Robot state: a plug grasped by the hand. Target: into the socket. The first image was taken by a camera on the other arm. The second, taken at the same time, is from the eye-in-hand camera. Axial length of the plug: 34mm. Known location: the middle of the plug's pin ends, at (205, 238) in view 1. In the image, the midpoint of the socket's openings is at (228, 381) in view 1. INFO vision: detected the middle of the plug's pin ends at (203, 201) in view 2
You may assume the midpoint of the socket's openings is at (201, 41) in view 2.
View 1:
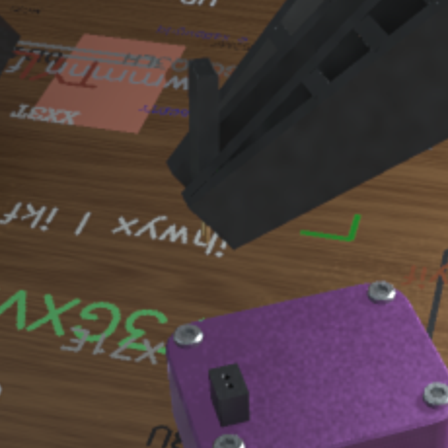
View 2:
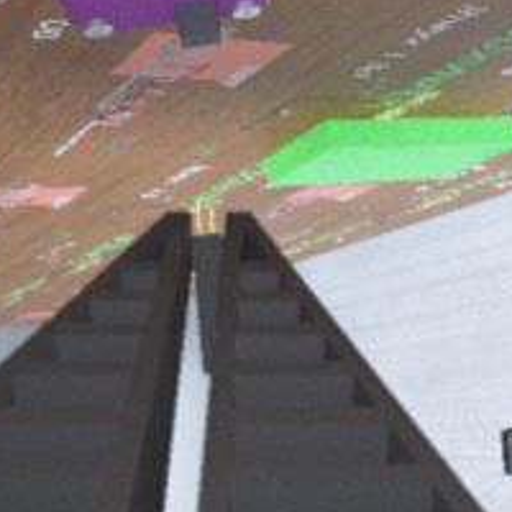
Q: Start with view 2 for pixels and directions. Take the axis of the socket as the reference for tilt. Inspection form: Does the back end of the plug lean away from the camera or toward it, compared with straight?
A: The back end leans 3.5° toward the camera.
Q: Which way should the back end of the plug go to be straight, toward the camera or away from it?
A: Away from the camera, by 3.5°.
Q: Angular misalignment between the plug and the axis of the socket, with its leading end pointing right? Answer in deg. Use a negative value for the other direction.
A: 2.2
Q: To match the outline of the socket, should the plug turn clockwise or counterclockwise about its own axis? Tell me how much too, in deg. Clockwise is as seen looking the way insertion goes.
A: Unclear from this view: probably between 13.0 degrees clockwise and 21.0 degrees counterclockwise. A closer look or another angle would help.
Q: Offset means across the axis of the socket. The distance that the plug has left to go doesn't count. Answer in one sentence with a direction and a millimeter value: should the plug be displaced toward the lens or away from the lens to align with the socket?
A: It should be displaced 1.7 mm toward the lens.
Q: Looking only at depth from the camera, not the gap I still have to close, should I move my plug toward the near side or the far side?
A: Toward the near side.
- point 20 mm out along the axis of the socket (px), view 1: (223, 307)
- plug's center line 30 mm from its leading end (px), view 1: (203, 91)
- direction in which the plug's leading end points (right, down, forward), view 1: [-0.05, 0.75, 0.66]
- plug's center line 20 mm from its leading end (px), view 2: (212, 299)
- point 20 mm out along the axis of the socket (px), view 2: (213, 131)
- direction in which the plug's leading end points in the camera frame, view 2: [-0.10, -0.95, 0.30]
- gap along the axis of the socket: 34.1 mm
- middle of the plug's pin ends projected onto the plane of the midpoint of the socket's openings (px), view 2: (183, 46)
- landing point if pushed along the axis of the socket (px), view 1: (215, 369)
